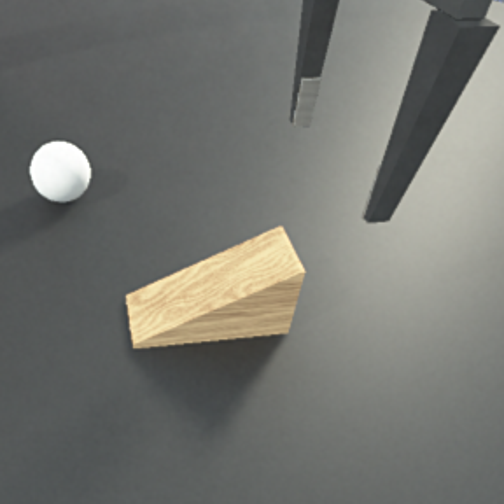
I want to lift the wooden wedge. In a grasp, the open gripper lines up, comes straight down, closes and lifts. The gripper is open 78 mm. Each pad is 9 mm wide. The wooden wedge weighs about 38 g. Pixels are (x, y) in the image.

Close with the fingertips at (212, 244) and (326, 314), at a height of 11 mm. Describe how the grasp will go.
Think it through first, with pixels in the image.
Way in: clear.
The fingers overlap it by 31 mm from their tips.
They meet a corner or a slope.
That's too steep for friction to hold.
Answer: It slips out as the fingers close.
